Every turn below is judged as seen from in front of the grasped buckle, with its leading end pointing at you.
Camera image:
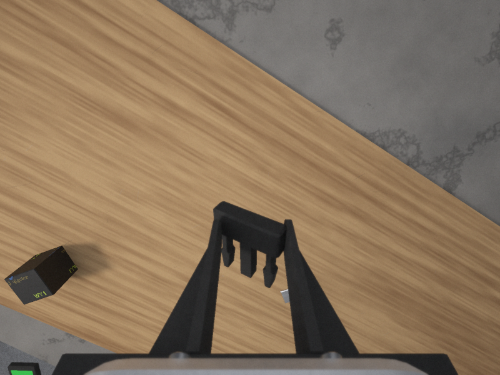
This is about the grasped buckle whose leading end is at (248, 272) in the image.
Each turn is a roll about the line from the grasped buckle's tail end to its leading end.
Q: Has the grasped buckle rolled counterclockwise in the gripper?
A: yes
